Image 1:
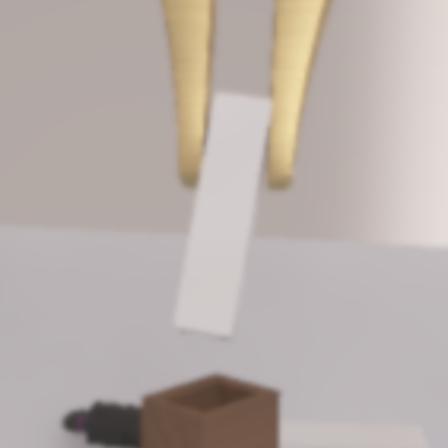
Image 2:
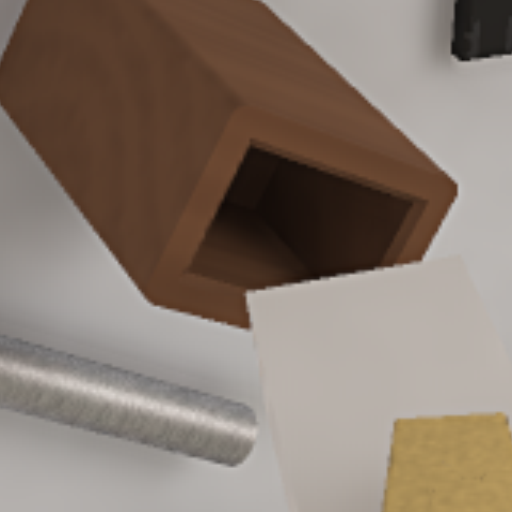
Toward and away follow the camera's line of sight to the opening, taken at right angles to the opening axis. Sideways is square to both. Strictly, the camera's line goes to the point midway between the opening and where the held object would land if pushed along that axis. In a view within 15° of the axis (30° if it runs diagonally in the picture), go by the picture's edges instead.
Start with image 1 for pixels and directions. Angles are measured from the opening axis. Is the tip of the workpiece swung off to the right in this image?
No.
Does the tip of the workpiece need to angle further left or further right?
Further right
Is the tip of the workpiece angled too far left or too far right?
Too far left
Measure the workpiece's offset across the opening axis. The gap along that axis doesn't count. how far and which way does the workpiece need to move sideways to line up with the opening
2.0 mm right
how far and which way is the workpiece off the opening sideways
2.0 mm left
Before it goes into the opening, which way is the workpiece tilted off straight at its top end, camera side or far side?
Far side
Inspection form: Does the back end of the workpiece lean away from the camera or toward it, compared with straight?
The back end leans 16.0° away from the camera.
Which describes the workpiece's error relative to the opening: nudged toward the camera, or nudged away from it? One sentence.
It's nudged away from the camera.
